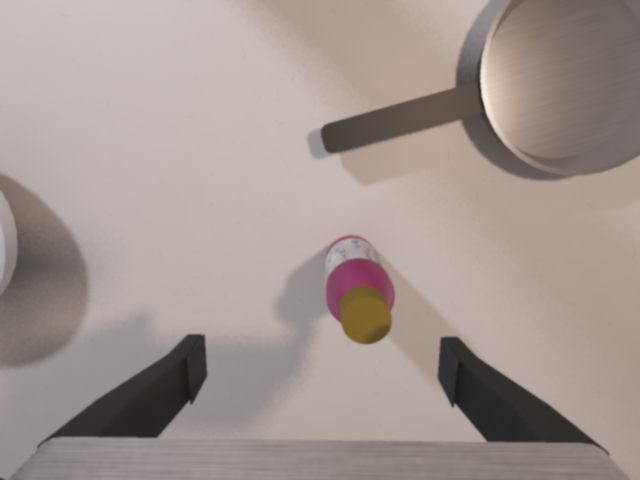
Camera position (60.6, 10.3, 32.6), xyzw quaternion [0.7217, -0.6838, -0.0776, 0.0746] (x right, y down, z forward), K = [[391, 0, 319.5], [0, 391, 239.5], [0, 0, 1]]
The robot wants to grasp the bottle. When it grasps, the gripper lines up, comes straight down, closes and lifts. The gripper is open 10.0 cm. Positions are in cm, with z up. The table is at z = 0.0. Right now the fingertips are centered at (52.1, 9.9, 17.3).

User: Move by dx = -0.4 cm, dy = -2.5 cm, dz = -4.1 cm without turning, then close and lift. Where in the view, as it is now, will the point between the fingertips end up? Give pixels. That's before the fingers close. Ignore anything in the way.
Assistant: (369, 326)

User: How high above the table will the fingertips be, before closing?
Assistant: 13.2 cm

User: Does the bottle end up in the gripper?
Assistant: No.
